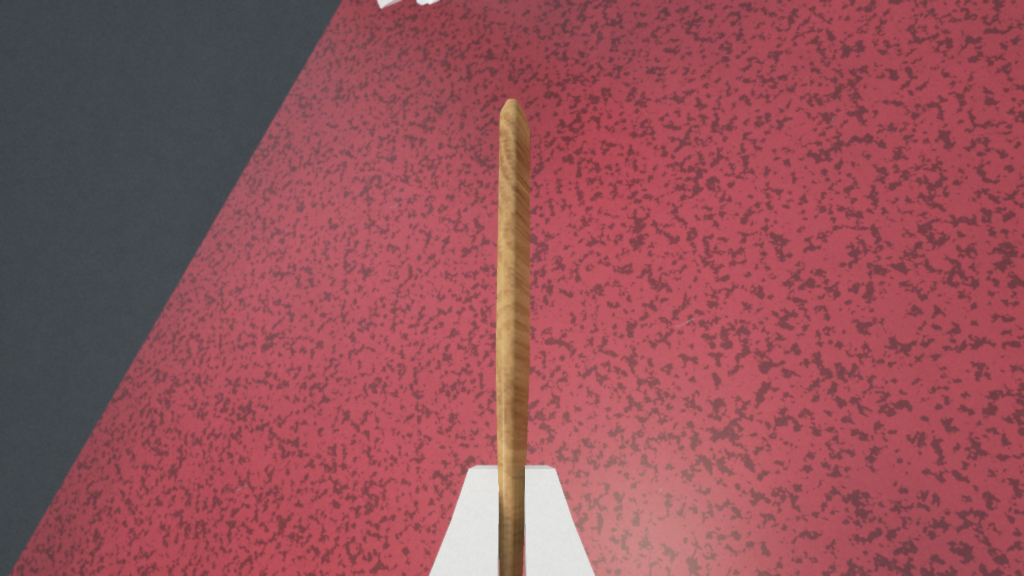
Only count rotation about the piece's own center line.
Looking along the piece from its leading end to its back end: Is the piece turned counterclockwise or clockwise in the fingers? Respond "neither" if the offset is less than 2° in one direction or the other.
clockwise

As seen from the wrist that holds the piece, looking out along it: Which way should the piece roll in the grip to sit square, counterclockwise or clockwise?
clockwise

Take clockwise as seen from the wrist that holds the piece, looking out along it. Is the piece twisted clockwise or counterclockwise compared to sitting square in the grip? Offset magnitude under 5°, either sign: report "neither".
counterclockwise

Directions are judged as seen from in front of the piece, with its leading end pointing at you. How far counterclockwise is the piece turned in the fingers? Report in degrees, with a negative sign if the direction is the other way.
-20
